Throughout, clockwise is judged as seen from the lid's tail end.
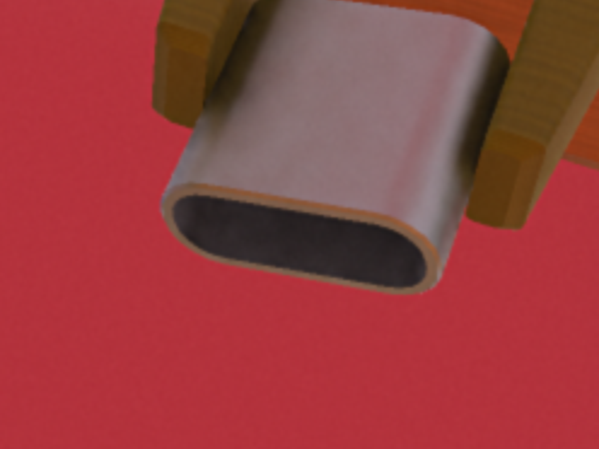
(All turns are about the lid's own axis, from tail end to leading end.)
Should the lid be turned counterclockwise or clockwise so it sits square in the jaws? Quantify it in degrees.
Counterclockwise, 15°
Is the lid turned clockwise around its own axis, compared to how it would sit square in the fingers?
Yes
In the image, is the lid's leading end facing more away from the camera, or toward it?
Toward
